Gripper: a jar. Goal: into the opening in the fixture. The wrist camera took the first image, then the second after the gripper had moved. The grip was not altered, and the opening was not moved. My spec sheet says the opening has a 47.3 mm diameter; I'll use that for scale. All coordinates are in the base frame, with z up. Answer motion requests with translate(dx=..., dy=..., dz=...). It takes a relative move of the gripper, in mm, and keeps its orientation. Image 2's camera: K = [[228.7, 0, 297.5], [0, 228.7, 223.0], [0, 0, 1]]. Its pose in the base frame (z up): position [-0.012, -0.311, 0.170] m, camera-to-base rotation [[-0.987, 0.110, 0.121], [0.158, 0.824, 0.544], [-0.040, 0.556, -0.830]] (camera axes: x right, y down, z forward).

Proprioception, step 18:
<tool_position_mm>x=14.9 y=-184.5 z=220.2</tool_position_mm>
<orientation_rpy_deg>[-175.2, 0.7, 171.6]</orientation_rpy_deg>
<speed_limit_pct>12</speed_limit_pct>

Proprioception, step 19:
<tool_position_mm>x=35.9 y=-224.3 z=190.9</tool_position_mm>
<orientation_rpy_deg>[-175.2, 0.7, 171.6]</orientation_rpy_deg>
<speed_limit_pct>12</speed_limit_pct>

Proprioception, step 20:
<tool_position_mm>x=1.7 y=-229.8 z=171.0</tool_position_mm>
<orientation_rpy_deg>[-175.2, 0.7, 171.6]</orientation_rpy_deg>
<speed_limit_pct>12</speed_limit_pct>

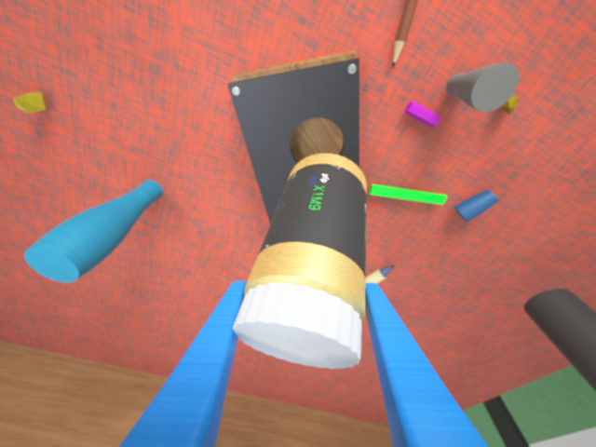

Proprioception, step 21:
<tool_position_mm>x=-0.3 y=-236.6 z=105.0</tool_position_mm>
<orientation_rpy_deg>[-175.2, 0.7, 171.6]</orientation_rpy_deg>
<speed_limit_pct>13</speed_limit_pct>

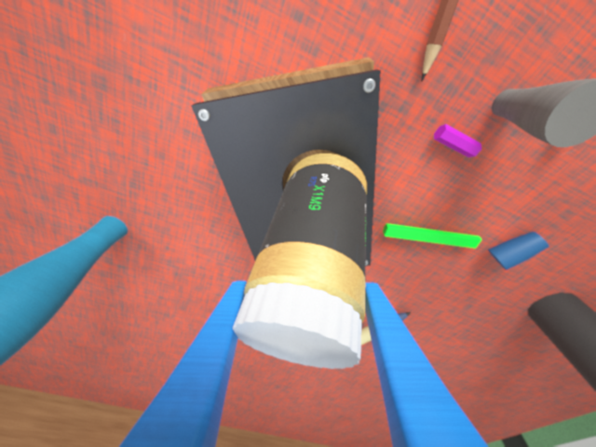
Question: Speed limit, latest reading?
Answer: 13%
